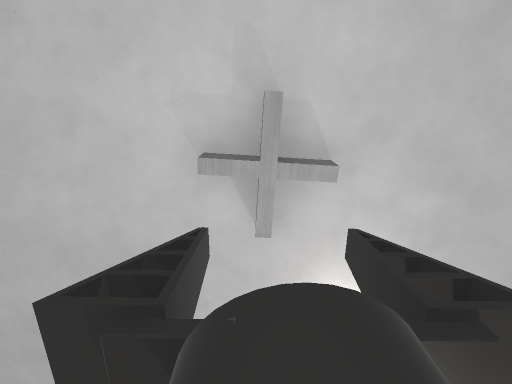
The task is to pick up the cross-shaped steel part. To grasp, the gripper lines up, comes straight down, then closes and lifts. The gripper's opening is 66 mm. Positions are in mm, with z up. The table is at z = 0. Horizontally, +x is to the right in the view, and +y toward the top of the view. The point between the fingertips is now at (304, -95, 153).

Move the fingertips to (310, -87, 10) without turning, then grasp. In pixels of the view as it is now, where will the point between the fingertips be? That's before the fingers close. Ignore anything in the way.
(273, 165)

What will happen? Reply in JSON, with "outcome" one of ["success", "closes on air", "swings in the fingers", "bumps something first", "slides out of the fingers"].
{"outcome": "bumps something first"}
